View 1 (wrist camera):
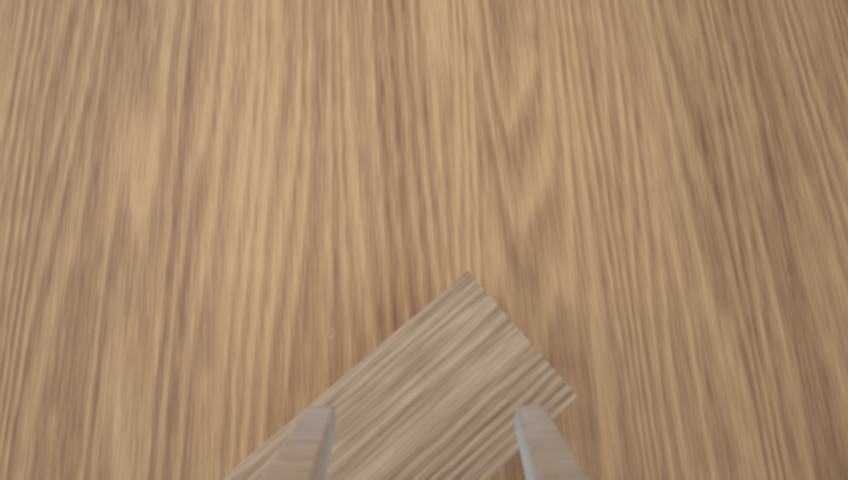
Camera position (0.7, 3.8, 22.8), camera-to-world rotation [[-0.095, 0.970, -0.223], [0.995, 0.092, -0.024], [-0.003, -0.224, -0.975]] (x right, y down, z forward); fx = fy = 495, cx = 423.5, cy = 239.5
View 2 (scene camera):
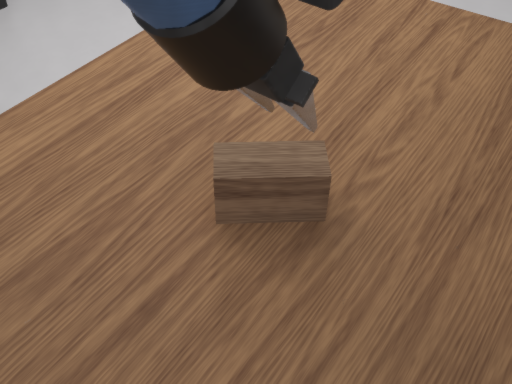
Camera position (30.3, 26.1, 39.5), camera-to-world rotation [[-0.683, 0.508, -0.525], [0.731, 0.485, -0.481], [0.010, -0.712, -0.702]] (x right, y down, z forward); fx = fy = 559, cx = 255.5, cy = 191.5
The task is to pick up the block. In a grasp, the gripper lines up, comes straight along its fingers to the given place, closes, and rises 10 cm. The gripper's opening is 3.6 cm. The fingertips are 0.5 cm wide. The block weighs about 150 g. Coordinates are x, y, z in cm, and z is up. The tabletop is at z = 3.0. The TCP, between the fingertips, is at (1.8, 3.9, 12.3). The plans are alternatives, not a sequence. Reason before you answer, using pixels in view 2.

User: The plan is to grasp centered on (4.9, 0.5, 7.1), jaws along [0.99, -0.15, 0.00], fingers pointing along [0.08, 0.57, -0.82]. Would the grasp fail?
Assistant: Open fingertips: (219, 174) and (252, 157)
Their height above the table: 4.1 cm
Way in: a finger hits the block at (213, 159).
Answer: Yes.

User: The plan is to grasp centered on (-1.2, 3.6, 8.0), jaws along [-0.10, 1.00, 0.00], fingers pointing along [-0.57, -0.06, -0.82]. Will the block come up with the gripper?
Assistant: Open fingertips: (292, 133) and (325, 149)
Their height above the table: 5.0 cm
Way in: a finger hits the block at (326, 150).
Answer: No.
